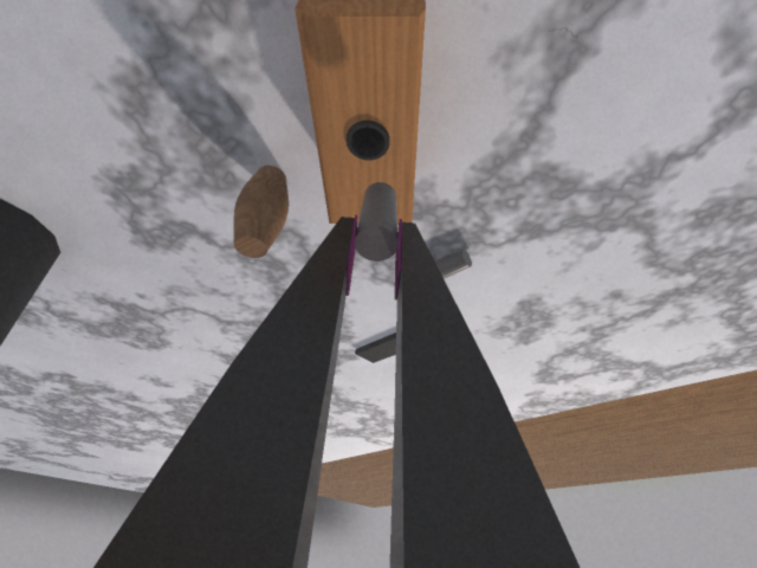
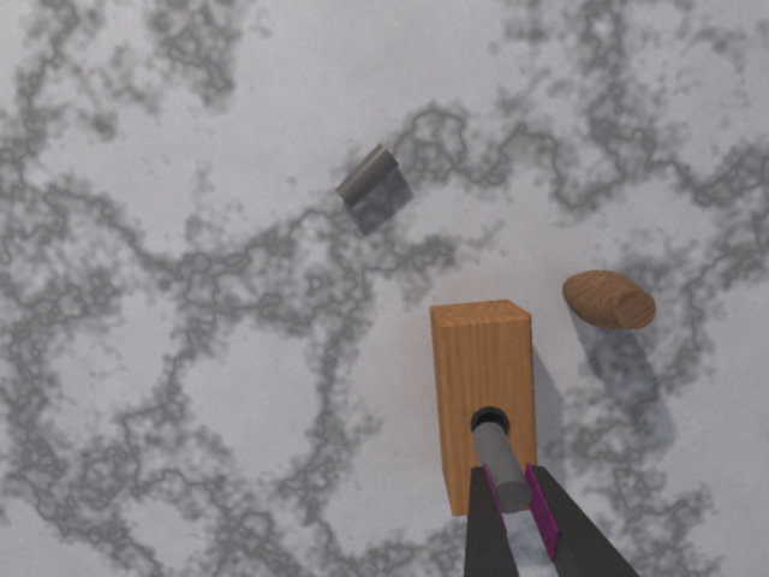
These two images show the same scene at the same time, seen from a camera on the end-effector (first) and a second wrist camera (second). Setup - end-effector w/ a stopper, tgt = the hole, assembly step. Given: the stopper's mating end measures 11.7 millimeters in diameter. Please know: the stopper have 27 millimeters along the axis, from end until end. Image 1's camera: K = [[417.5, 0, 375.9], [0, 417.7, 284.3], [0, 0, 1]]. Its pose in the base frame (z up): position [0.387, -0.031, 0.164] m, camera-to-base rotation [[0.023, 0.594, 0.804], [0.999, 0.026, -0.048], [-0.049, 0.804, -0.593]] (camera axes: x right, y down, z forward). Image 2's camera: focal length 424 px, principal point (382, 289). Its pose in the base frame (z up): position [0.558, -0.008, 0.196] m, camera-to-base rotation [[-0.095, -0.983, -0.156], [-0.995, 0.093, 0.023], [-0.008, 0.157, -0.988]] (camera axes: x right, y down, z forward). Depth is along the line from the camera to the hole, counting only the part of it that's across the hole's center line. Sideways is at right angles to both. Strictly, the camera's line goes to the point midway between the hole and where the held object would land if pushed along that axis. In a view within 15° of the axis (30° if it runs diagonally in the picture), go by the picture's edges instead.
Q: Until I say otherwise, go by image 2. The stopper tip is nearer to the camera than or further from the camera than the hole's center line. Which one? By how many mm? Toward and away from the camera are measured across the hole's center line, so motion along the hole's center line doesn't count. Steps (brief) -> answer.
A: Image 2: tip at (488, 434), hole at (490, 426)
Image 1: tip at (380, 196), hole at (367, 142)
Let g be the gap along the axis, d the offset away from image 2's camera, and s the offset to the right in image 2
s ≈ -2.1 mm
In image 2 it looks 2.1 mm out along the axis: 0.5 g + 0.87 d + 0.01 s = 2.1
In image 1 it looks 16.4 mm out along the axis: 0.57 g - 0.72 d + 0.39 s = 16.4
Solving: g = 19.3 mm, d = -8.6 mm
Answer: 8.6 mm nearer
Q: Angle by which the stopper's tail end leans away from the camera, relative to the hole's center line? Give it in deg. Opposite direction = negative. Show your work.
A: If it were straight, the stopper would be seen about 31° from end-on
It's seen about 42° from end-on
Its tail end leans 42 - 31 = 11° further from the camera, so its tip points nearer to the camera
Answer: 11
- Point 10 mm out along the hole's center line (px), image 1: (365, 160)
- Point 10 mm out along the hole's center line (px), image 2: (497, 439)
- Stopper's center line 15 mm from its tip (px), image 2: (499, 467)
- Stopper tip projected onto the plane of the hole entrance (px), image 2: (476, 410)
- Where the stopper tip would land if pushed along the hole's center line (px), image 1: (382, 160)
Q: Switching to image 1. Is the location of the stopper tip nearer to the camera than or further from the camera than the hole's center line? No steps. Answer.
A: Further
